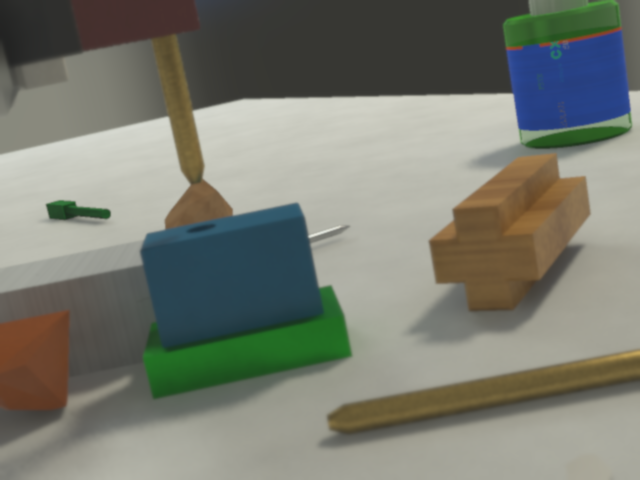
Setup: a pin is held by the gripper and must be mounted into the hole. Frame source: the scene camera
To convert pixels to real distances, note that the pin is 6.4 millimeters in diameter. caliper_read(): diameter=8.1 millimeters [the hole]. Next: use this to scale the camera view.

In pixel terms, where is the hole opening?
(201, 228)
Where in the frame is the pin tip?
(196, 182)
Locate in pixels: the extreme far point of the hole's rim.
(200, 225)
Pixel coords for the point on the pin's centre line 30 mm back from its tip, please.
(170, 67)
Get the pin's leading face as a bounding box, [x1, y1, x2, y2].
[189, 181, 202, 184]
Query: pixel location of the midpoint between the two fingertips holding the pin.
(177, 5)
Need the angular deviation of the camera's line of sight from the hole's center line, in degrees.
79°
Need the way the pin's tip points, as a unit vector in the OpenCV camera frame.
[0.19, 0.96, 0.22]
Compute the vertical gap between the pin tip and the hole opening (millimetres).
12 mm
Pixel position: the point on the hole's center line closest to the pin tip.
(191, 184)
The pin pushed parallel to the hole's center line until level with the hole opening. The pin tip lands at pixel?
(205, 226)
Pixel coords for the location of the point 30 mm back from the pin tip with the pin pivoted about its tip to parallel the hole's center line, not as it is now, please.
(170, 67)
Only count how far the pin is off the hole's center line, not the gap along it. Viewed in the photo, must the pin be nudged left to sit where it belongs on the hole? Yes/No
Yes
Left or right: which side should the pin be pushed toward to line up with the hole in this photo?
left
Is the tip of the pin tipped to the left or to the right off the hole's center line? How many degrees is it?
0°
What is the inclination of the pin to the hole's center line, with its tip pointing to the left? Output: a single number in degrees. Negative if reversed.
0
